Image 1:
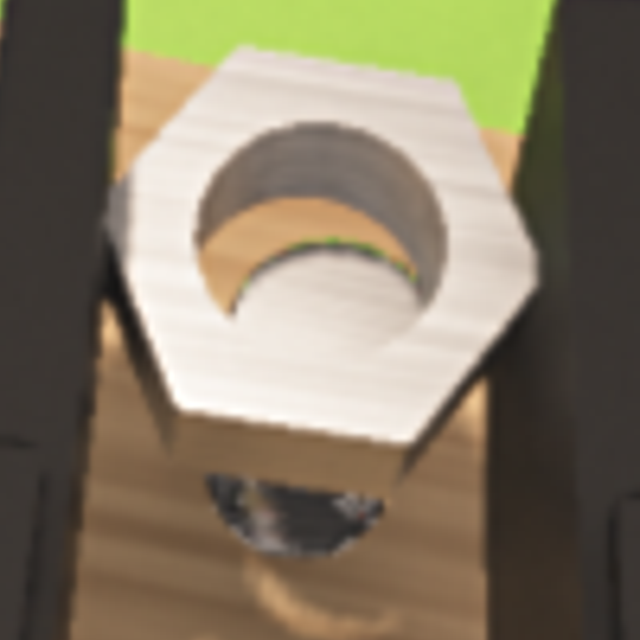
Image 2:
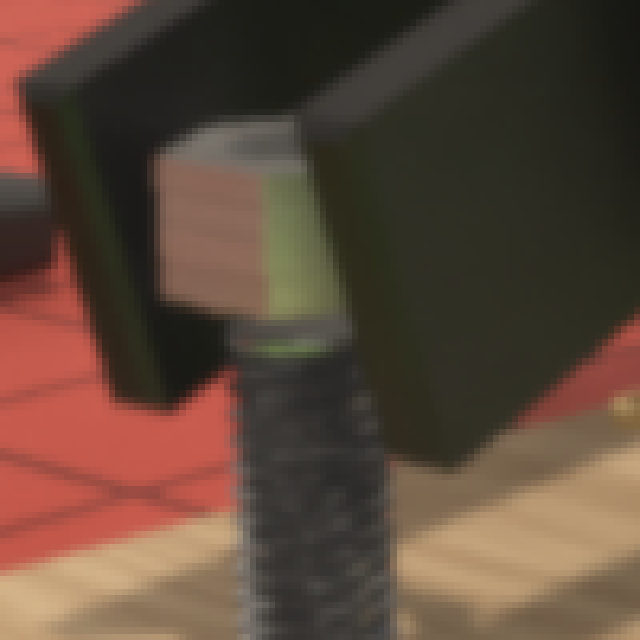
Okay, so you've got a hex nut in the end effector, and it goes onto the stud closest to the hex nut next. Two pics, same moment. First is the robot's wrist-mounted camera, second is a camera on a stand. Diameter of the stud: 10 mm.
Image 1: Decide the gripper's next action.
Move the hex nut 2 mm right. Then push it straight on.
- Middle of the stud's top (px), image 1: (333, 336)
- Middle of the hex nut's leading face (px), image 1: (304, 309)
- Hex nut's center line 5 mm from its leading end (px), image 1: (314, 268)
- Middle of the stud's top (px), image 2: (305, 321)
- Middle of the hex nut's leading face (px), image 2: (319, 284)
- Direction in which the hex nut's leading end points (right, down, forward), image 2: [0.03, 0.99, 0.12]
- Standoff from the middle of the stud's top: 2 mm
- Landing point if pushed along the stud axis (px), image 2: (321, 325)
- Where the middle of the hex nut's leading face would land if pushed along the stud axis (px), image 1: (300, 328)
